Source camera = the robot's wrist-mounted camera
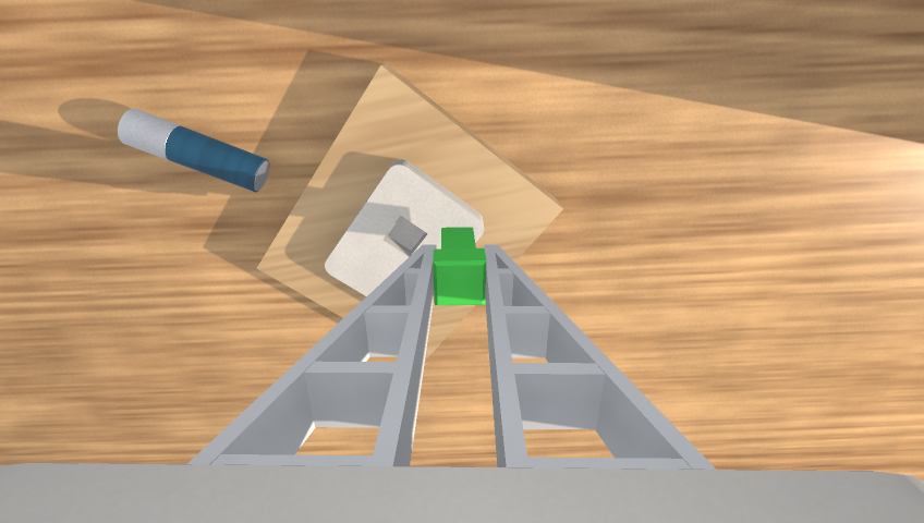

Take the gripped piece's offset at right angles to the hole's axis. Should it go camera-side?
No.

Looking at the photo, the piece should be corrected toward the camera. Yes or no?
No

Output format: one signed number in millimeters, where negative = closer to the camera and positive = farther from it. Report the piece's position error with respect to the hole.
-6.2

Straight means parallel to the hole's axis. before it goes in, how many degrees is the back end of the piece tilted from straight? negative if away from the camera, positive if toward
-1.8°

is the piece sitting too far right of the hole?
yes

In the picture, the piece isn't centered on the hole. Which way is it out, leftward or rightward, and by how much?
Rightward, 19.9 mm

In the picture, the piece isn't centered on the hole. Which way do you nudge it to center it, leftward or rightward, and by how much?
Leftward, 19.9 mm

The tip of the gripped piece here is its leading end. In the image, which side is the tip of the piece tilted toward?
Left

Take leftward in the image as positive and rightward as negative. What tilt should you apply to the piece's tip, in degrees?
-1.7°

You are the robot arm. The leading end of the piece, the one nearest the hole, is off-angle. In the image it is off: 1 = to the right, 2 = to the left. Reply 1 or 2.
2
